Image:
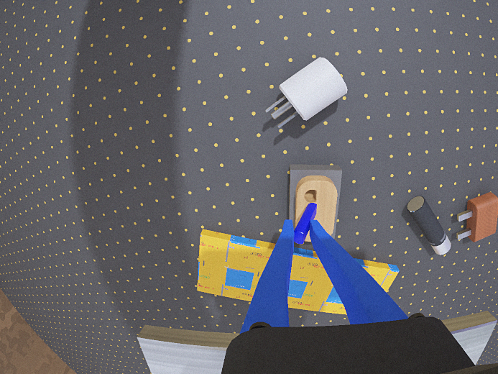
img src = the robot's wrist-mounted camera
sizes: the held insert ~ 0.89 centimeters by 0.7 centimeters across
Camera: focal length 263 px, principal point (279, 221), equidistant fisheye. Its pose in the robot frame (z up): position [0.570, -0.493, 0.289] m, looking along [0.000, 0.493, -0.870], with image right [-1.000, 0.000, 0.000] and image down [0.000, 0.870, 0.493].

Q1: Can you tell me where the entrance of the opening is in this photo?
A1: (311, 196)
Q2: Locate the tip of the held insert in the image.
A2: (313, 208)
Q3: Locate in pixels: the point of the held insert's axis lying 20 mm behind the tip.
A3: (305, 224)
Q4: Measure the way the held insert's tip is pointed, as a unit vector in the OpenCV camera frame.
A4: [0.34, -0.53, 0.78]
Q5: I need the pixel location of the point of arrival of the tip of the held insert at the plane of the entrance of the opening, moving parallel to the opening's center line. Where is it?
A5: (311, 202)
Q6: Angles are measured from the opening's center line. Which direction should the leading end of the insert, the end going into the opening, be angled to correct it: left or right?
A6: left
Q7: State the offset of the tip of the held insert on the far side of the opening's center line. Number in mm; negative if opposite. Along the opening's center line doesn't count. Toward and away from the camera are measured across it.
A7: 4.7
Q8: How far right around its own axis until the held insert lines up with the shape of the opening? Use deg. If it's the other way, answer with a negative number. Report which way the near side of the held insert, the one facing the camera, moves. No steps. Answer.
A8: 0
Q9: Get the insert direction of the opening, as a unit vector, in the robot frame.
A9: [0.00, 0.00, -1.00]
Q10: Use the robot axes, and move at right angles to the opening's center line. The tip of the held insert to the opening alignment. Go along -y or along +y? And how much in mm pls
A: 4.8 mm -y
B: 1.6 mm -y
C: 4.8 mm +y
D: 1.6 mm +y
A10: A
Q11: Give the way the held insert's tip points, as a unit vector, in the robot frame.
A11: [-0.34, -0.08, -0.94]
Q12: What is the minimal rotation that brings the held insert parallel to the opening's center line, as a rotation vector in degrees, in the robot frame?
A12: [5, -20, 0]
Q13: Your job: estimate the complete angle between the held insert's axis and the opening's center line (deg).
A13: 20
